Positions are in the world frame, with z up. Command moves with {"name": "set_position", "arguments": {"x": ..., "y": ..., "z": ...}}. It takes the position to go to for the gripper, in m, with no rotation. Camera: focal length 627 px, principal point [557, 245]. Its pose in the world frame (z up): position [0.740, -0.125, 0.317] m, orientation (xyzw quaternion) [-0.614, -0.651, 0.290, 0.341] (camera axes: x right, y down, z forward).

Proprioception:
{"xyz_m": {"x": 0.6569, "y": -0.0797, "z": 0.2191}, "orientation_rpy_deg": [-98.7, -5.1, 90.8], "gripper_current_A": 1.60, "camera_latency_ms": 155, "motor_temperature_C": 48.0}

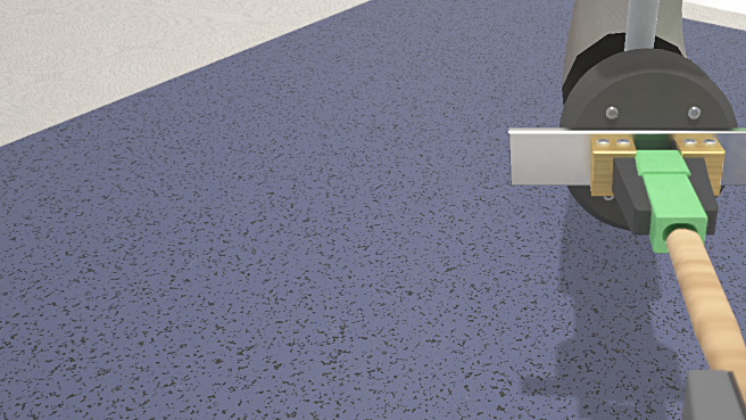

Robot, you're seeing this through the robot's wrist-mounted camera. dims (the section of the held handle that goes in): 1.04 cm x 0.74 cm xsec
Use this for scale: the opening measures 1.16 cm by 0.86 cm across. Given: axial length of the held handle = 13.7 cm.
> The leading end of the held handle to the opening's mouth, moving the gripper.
{"name": "set_position", "arguments": {"x": 0.6483, "y": -0.0775, "z": 0.2133}}
